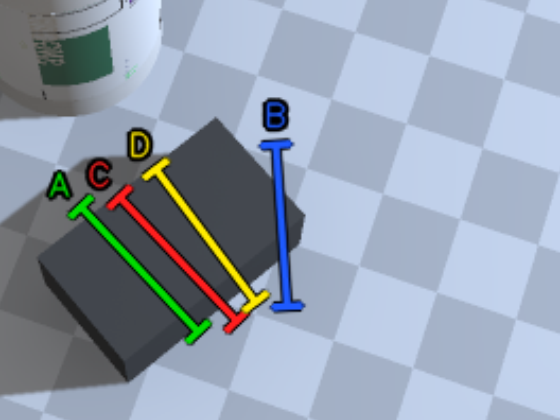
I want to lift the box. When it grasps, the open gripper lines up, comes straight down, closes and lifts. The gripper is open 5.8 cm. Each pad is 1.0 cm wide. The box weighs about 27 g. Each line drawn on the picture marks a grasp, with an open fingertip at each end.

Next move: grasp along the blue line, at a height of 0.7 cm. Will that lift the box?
No
